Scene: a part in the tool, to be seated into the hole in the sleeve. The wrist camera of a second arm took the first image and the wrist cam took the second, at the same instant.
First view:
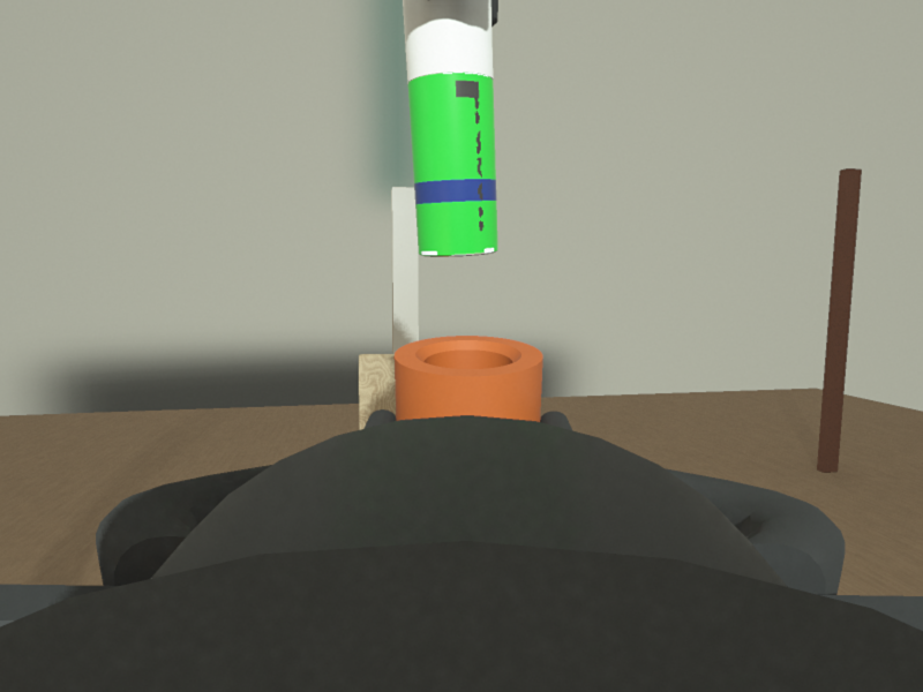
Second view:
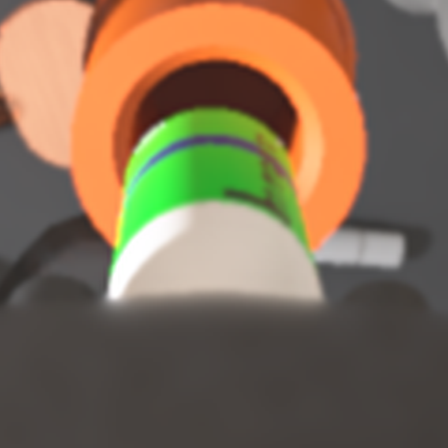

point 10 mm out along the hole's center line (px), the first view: [468, 301]
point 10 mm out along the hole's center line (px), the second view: [216, 180]
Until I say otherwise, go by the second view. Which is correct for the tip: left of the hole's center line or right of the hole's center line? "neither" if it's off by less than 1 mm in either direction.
neither
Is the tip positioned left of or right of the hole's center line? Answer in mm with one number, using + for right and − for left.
-0.4
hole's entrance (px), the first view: [468, 353]
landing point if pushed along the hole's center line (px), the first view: [458, 353]
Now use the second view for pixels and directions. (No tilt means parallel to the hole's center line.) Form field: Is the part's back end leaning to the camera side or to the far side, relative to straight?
The back end leans 3° to the camera side.
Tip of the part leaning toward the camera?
No
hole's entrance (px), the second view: [217, 148]
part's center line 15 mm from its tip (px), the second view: [213, 244]
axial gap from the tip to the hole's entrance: 18.6 mm
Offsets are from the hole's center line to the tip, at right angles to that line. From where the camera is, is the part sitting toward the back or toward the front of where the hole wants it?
front
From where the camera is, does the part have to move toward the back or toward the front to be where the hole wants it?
back
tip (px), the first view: [458, 253]
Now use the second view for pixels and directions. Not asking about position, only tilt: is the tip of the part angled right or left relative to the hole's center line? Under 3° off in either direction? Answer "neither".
neither
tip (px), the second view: [211, 191]
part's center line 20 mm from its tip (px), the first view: [452, 135]
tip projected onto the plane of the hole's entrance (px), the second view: [213, 128]
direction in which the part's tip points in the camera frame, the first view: [0.04, 0.97, 0.23]
